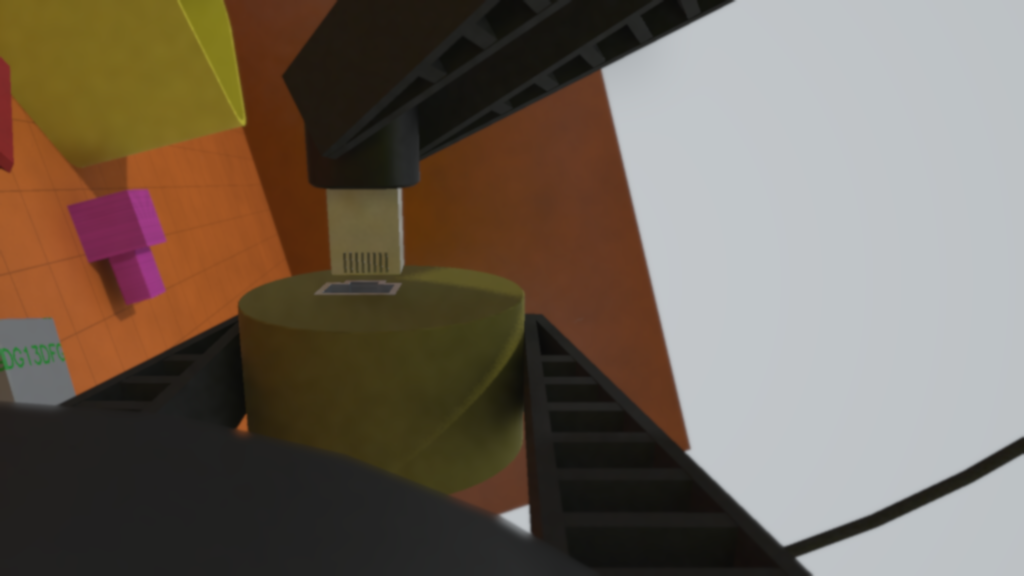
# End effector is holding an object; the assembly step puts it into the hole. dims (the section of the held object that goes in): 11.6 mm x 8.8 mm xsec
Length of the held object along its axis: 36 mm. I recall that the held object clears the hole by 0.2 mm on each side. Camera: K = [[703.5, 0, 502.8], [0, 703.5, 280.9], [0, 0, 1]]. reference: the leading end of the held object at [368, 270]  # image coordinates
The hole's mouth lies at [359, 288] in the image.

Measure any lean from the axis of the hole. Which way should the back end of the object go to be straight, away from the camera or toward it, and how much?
Away from the camera, 4 degrees.
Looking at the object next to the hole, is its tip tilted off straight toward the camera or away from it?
Its tip is tilted off away from the camera.
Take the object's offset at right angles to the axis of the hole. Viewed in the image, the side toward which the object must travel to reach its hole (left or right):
Left
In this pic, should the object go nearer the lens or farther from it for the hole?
Farther
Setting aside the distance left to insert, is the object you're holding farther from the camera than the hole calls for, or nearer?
Nearer
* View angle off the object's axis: 75°
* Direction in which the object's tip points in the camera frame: [-0.01, 0.96, 0.28]
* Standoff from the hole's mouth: 5 mm
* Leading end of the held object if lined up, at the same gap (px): [358, 263]
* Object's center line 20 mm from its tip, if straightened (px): [364, 153]
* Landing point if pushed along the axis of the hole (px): [369, 296]
